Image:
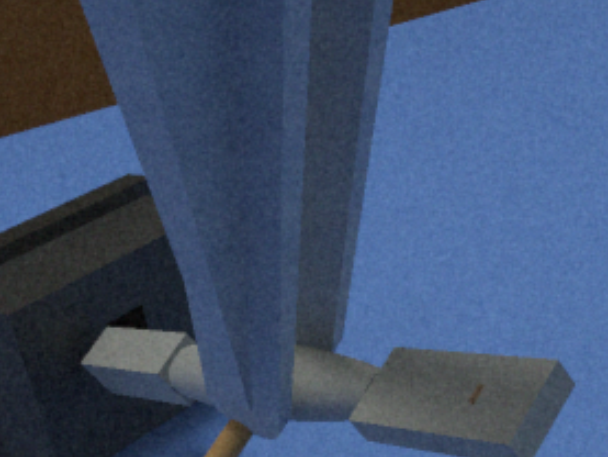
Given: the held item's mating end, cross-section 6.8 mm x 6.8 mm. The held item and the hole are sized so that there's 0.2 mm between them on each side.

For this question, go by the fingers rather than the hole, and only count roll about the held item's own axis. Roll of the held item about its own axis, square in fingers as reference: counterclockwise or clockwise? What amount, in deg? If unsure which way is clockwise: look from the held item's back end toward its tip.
0°
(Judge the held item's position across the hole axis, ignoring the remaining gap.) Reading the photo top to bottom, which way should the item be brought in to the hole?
Toward the top
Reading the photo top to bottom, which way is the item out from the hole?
Toward the bottom
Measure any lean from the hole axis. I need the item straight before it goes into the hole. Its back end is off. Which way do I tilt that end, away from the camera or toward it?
Away from the camera.
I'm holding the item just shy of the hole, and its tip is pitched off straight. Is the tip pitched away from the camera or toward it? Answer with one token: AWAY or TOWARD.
AWAY
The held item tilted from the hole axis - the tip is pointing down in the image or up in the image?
down
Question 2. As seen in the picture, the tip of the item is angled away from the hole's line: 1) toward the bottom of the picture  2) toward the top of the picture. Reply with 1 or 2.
1
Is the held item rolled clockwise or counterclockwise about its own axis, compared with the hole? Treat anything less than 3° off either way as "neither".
counterclockwise
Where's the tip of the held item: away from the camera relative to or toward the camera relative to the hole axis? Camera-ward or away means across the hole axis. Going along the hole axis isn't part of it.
toward
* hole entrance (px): x=130, y=336
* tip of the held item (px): x=108, y=359
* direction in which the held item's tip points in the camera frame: [-0.62, -0.13, 0.77]
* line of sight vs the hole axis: 40°
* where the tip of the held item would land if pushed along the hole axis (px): x=96, y=356
